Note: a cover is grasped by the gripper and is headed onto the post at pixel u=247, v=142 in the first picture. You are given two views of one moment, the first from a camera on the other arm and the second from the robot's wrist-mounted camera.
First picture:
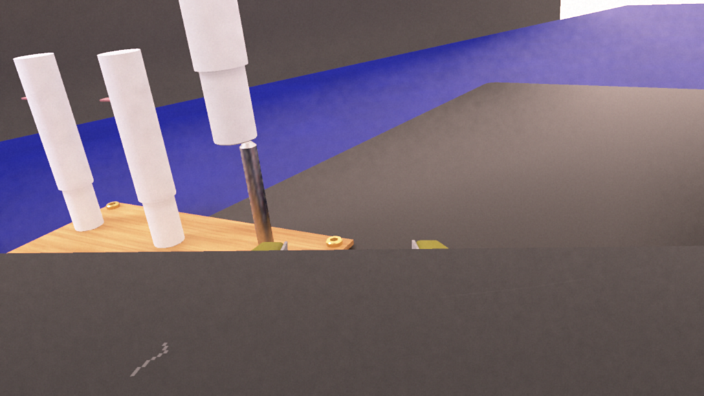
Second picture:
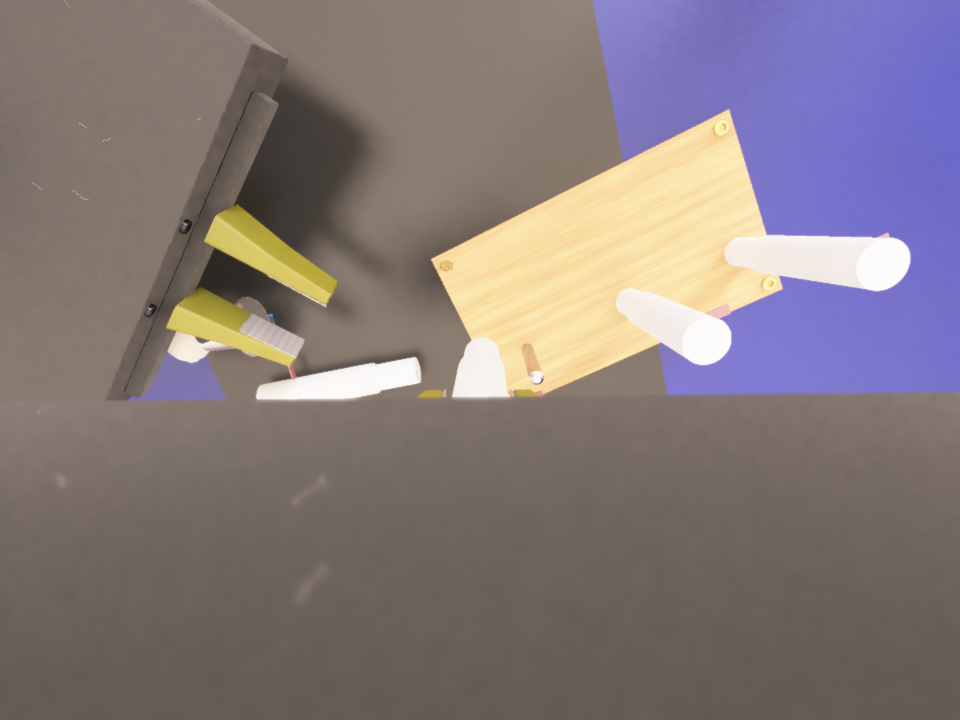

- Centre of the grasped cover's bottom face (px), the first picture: [235, 139]
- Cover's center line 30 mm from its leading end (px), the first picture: [214, 33]
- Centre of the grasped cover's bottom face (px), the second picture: [481, 354]
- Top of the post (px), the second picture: [536, 379]
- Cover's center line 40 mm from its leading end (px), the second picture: [480, 391]
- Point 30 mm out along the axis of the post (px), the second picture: [546, 408]
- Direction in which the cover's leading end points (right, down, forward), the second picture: [0.01, -0.28, 0.96]
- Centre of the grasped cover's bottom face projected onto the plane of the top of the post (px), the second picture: [482, 348]
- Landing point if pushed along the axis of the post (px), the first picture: [240, 164]
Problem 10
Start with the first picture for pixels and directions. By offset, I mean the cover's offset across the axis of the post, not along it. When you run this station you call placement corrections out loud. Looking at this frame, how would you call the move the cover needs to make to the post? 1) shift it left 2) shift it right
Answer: 2
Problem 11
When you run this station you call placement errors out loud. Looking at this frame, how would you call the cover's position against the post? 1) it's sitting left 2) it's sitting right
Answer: 1
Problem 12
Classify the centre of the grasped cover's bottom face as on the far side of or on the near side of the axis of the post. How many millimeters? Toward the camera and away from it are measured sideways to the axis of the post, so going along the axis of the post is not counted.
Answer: Near side, 25 mm
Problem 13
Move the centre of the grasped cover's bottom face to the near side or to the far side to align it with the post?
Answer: Far side
